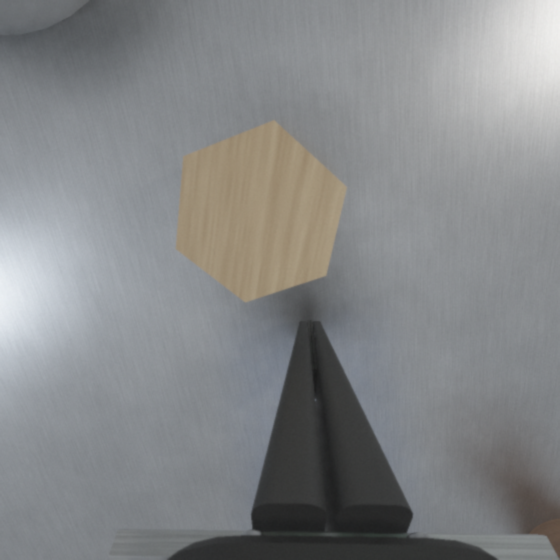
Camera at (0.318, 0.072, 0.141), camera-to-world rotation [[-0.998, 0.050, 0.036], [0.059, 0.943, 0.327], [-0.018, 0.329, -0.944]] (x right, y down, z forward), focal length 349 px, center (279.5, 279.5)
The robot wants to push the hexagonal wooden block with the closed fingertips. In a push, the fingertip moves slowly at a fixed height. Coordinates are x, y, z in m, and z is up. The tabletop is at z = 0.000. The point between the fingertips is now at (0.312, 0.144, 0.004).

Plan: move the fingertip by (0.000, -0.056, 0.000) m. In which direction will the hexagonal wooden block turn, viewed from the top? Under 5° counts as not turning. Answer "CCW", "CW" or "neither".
CCW
